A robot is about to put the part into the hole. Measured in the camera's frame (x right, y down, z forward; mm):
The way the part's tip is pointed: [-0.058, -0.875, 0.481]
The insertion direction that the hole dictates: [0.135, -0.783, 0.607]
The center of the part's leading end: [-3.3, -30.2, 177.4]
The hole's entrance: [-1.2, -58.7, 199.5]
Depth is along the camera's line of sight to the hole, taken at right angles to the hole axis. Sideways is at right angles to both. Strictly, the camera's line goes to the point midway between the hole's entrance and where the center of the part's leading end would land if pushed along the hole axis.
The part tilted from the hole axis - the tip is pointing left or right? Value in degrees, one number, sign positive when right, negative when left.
-12
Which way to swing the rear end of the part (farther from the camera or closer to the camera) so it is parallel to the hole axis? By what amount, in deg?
Closer, 7°
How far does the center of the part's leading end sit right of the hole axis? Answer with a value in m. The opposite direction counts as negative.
0.0027
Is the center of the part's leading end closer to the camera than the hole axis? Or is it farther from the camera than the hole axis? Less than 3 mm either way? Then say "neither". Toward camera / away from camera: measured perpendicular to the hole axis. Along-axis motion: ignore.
neither
